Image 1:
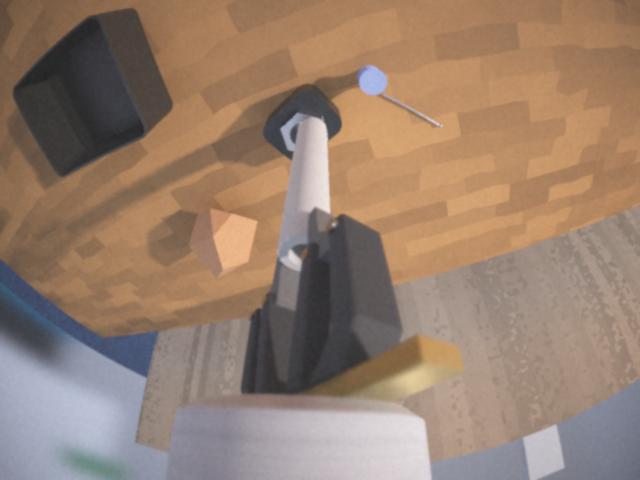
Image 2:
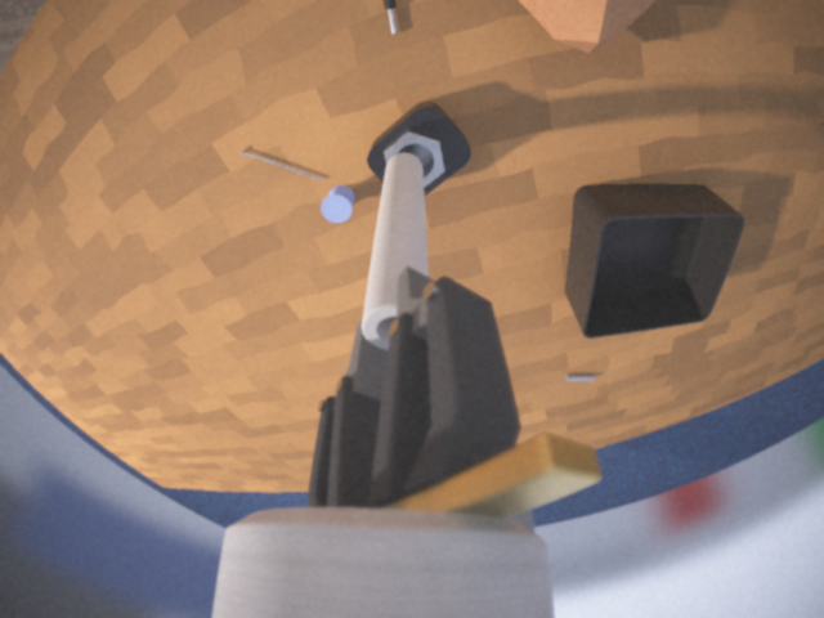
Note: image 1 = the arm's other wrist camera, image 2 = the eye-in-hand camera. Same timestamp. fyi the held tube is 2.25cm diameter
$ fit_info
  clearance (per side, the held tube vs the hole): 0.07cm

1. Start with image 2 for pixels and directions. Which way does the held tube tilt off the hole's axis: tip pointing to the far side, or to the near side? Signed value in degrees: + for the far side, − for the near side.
-2

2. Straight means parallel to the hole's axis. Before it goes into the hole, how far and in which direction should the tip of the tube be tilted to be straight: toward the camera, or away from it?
2° away from the camera

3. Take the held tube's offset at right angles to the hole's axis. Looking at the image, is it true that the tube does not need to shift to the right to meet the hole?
No

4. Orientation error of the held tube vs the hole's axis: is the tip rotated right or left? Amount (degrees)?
left, 1°

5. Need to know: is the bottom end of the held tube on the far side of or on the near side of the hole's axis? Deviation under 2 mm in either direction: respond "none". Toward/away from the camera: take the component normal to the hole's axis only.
far side

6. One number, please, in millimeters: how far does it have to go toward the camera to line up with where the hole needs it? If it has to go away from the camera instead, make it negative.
+5.0 mm
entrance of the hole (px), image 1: [304, 135]
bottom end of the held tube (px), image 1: [312, 130]
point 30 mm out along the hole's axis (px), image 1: [303, 152]
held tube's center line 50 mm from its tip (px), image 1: [310, 159]
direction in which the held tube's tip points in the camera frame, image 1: [0.00, -0.70, 0.71]
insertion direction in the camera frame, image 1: [-0.02, -0.73, 0.68]
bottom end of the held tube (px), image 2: [404, 169]
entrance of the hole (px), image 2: [414, 161]
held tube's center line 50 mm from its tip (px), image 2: [402, 206]
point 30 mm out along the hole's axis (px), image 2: [414, 178]
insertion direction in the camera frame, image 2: [0.01, -0.67, 0.74]
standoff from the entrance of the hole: 0.0018 m
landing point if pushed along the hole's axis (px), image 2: [404, 168]
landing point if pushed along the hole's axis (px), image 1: [312, 129]

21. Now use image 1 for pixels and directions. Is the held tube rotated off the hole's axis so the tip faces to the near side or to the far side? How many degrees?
far side, 2°
